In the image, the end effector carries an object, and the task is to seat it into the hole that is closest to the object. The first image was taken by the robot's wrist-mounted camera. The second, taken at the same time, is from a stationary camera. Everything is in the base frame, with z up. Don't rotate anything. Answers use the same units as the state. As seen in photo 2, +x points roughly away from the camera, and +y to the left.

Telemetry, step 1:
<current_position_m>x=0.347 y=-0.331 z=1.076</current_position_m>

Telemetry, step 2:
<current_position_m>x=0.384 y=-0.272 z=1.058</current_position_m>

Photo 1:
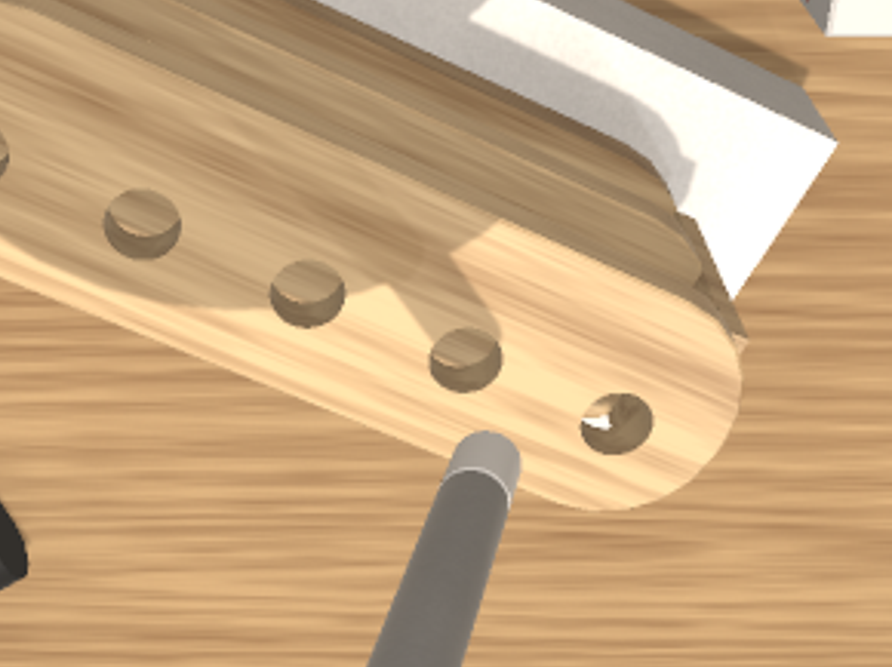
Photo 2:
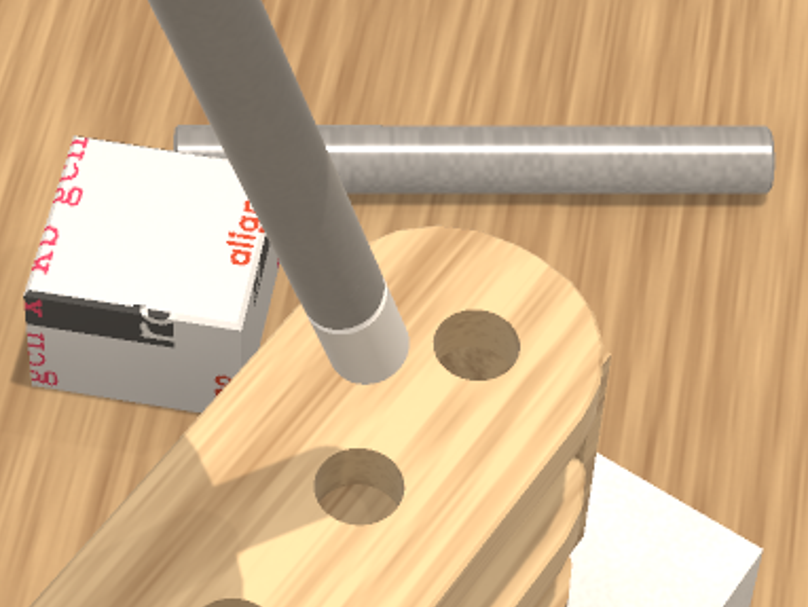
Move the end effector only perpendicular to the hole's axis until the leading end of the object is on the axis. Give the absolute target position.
x=0.383 y=-0.272 z=1.058
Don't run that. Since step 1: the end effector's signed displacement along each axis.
x=0.037 y=0.059 z=-0.018
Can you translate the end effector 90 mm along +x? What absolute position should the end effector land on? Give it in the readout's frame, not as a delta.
x=0.474 y=-0.272 z=1.058
